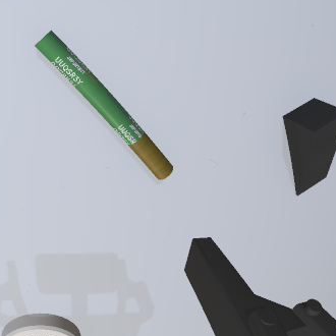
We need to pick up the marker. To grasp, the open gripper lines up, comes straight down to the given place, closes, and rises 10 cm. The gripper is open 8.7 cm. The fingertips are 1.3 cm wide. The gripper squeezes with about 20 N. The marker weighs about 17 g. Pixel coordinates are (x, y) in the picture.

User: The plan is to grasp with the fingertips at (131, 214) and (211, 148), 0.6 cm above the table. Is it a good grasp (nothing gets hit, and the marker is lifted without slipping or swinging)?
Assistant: No
